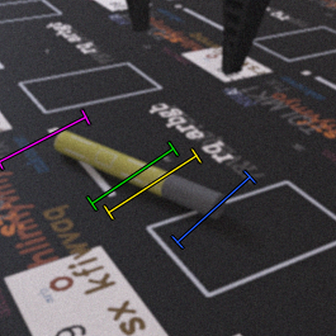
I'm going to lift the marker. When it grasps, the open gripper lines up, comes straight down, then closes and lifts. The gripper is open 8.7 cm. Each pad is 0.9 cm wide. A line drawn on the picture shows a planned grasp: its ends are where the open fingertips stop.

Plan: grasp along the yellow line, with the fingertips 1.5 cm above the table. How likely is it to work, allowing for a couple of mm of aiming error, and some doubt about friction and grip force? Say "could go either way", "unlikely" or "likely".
unlikely
